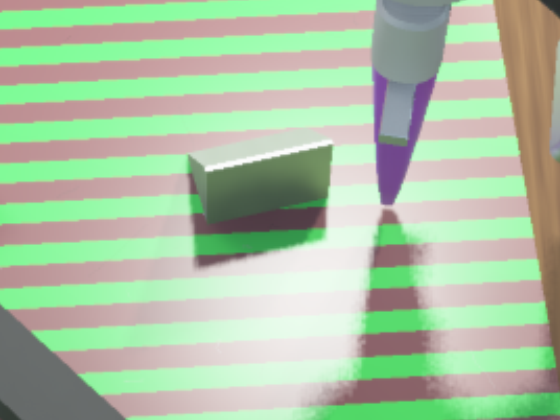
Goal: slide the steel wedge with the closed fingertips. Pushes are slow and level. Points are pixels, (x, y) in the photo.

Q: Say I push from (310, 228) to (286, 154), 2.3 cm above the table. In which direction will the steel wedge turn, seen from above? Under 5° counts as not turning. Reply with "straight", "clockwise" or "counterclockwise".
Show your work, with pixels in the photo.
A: In the photo, it goes mostly up.
The center of mass is at (261, 168). Projected to the push's height, it's at (261, 157).
The push's line passes right of the center of mass.
Pushing up, right of the center of mass, turns it counterclockwise.
Answer: counterclockwise
